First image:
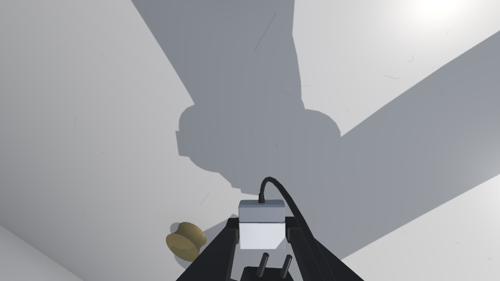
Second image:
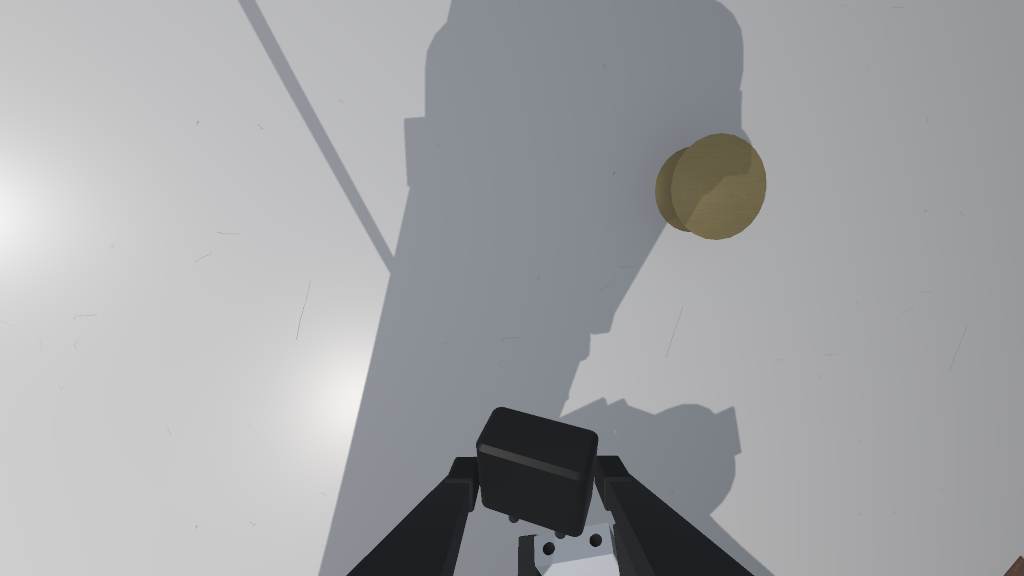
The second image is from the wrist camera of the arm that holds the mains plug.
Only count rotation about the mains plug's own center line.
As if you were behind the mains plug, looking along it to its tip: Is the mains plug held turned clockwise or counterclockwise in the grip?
Clockwise

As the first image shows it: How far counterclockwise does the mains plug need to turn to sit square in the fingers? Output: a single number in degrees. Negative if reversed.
-20
